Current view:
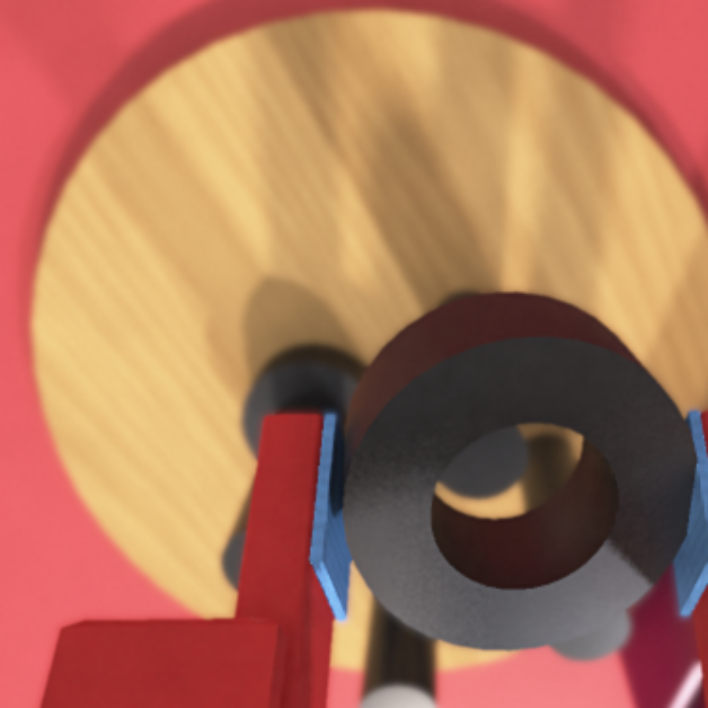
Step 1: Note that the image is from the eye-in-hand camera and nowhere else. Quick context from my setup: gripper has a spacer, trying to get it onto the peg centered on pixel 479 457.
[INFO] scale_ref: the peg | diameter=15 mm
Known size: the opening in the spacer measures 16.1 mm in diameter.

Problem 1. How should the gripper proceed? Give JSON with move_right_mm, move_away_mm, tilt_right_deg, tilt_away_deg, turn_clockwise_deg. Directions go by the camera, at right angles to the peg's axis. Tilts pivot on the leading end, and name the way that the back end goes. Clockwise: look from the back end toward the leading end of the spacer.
{"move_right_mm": -2.8, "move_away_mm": 20.7, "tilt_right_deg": -5, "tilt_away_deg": -1, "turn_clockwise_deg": 0}
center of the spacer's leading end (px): x=501, y=446
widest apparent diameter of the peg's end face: 99 px
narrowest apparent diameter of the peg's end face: 88 px
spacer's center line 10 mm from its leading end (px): x=519, y=496
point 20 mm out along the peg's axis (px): x=485, y=526
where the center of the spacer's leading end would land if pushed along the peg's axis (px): x=482, y=322
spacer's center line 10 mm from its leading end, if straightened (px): x=509, y=496
